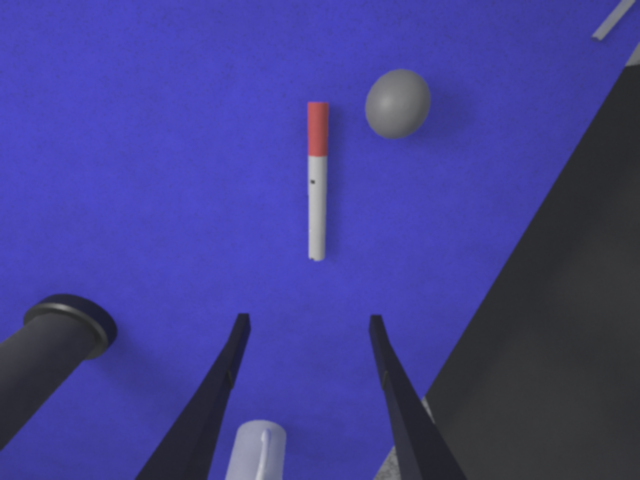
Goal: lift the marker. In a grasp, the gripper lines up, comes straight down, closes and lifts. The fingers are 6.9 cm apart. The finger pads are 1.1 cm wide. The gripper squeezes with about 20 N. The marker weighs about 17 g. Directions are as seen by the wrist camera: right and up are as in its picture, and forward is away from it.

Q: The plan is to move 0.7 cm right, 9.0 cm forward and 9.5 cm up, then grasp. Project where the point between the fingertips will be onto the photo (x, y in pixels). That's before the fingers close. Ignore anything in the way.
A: (321, 189)

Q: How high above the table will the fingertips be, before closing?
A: 0.3 cm

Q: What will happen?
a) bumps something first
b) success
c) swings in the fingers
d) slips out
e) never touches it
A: b
